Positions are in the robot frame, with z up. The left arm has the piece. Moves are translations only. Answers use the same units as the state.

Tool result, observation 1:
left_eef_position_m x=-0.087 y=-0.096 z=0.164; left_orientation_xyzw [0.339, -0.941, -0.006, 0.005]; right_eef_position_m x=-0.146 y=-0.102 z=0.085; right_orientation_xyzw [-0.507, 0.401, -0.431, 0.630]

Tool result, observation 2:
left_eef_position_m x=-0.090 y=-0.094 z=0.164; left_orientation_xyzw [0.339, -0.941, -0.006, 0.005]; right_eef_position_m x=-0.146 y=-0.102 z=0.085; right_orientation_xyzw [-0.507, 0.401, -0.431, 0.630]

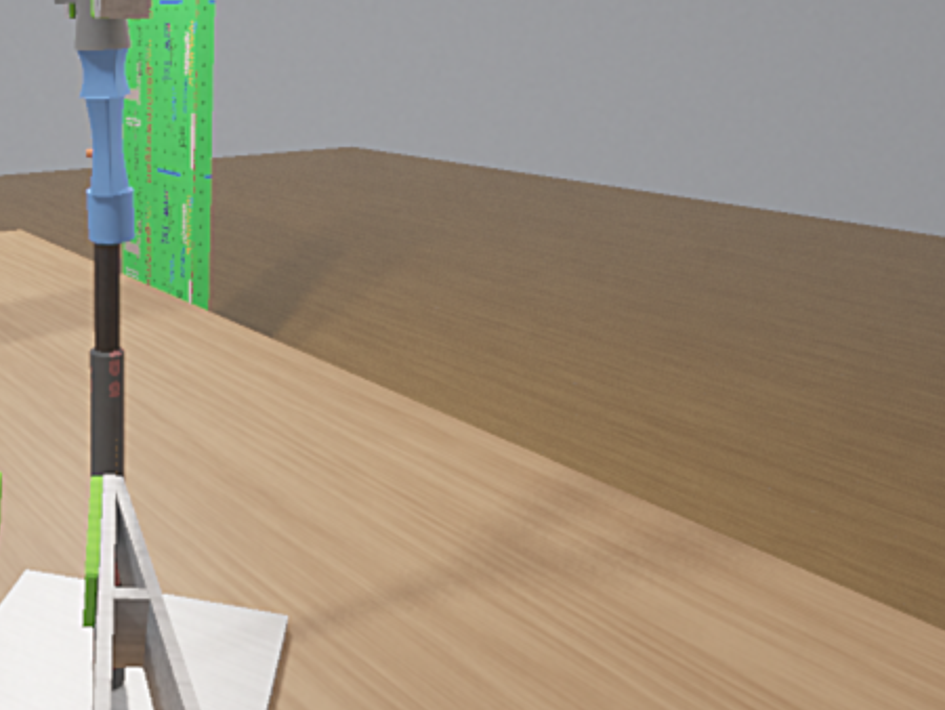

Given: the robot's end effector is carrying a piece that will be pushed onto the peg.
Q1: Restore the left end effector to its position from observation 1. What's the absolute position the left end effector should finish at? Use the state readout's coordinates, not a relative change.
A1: x=-0.087 y=-0.096 z=0.164

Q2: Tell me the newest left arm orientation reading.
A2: [0.339, -0.941, -0.006, 0.005]

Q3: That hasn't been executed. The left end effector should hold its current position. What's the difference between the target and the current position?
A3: x=0.000 y=0.000 z=0.000
